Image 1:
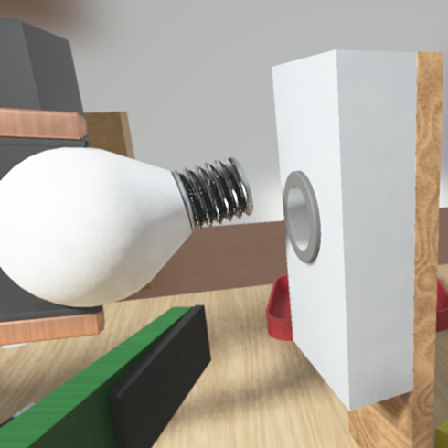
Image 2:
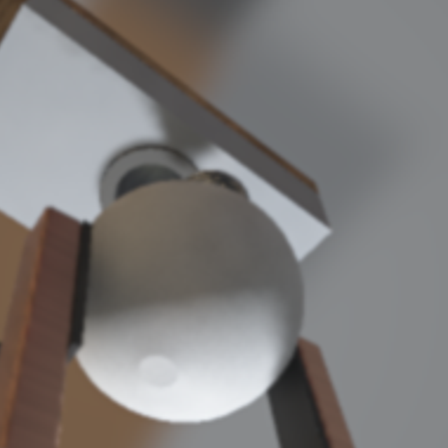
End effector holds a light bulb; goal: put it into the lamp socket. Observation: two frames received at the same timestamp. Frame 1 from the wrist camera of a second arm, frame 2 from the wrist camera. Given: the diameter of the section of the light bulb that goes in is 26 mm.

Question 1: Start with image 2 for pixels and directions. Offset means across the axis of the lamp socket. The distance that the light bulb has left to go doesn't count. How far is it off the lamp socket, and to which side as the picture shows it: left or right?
20.6 mm to the right
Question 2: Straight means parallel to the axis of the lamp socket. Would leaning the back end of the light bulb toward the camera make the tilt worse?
Yes
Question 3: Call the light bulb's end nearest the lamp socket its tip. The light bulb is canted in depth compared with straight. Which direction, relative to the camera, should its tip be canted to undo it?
Toward the camera
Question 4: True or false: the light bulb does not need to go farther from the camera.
False
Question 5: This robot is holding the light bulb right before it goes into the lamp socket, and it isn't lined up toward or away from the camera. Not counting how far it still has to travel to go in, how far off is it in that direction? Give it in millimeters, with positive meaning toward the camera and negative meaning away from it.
+7.2 mm
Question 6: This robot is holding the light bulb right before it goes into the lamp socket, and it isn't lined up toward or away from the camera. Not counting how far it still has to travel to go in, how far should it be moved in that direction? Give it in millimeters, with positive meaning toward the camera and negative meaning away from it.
-7.2 mm
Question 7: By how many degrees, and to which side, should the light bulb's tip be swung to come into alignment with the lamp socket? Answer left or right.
8.7 degrees, left
